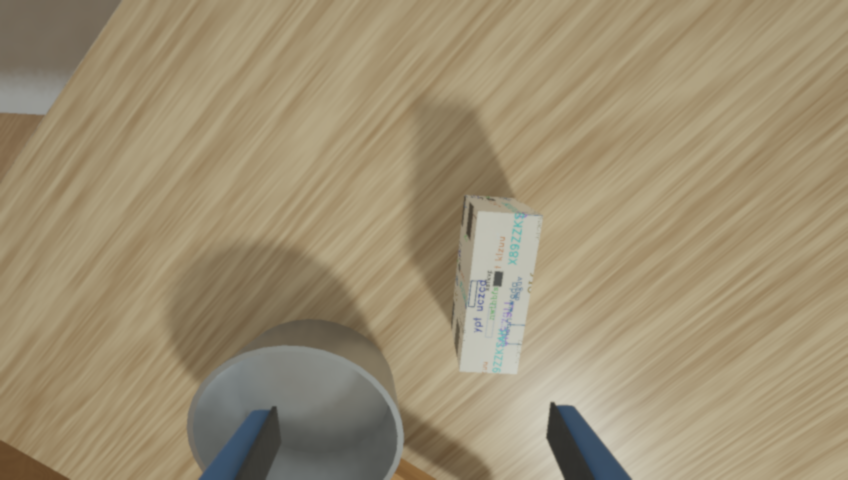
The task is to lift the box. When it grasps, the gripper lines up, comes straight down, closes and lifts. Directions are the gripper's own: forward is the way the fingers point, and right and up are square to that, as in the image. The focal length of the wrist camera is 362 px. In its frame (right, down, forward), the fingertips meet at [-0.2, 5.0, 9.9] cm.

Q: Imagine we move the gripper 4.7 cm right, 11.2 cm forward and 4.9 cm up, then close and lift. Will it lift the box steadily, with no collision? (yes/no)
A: no

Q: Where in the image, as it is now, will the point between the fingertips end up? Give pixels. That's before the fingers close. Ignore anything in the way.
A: [502, 186]

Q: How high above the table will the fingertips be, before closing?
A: 2.4 cm
